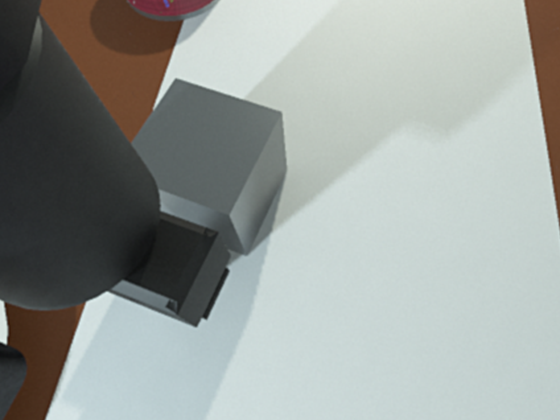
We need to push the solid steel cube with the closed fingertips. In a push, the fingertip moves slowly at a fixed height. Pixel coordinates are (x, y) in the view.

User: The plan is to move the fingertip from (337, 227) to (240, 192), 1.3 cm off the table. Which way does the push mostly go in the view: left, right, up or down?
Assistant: left

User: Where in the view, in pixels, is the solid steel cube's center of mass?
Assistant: (212, 171)

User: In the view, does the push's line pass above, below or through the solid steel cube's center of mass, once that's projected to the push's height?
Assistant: Through it

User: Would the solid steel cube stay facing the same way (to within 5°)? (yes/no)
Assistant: yes
